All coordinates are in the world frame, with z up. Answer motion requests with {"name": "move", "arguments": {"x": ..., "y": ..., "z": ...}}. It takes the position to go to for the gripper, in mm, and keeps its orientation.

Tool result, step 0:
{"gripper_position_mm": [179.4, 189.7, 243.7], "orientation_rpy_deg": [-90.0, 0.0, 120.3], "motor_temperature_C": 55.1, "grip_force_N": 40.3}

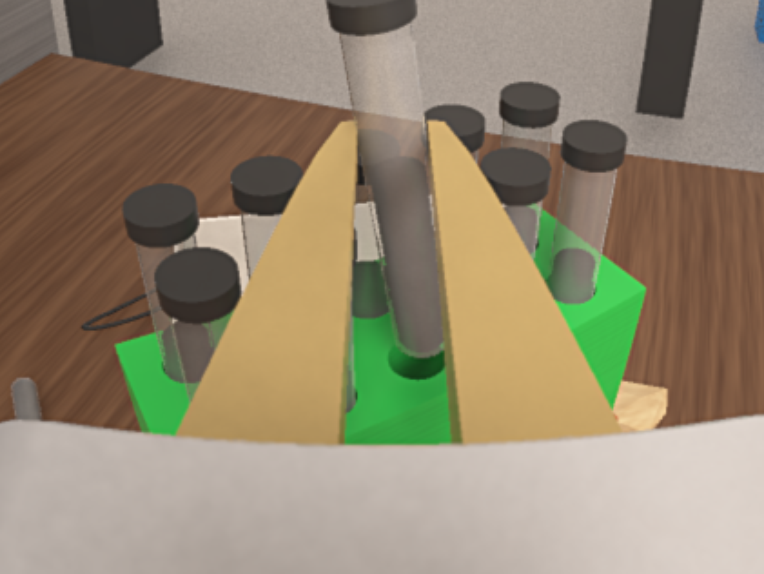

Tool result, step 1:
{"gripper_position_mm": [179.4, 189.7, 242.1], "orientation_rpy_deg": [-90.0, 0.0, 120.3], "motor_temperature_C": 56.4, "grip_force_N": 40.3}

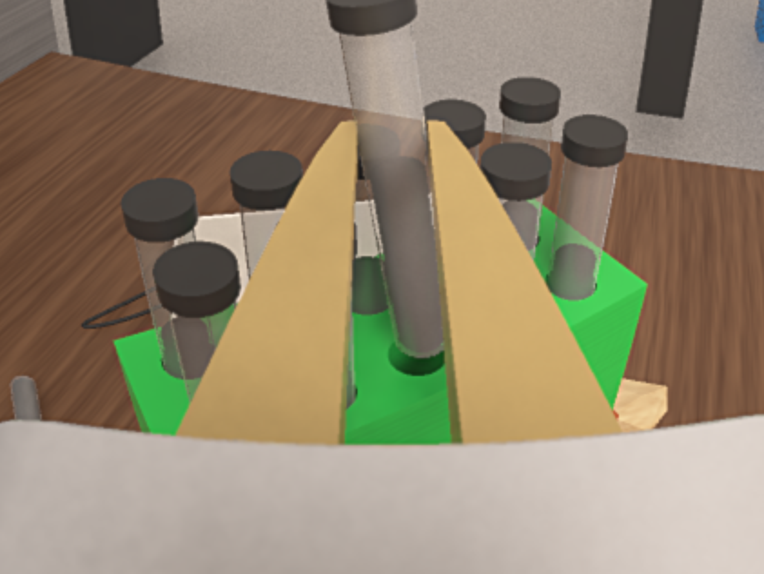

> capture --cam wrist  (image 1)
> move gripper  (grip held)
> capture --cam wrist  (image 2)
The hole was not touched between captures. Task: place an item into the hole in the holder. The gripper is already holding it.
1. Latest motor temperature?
56.4 C
